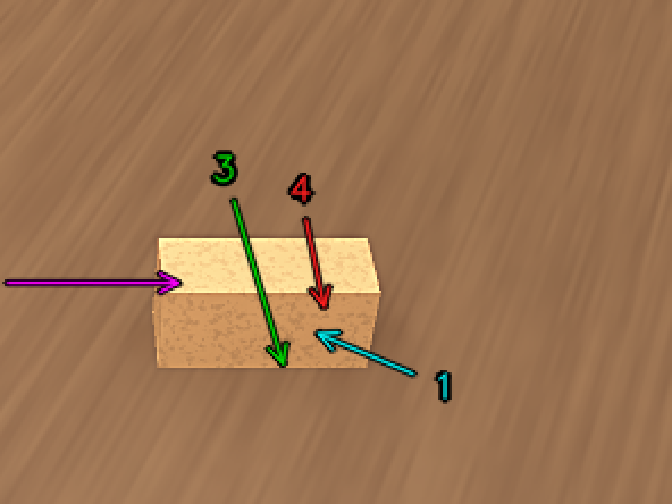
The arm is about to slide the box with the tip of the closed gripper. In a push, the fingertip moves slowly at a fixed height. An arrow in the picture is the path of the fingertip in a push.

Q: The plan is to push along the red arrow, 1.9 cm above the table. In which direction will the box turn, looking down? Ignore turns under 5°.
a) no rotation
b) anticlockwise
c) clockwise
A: c
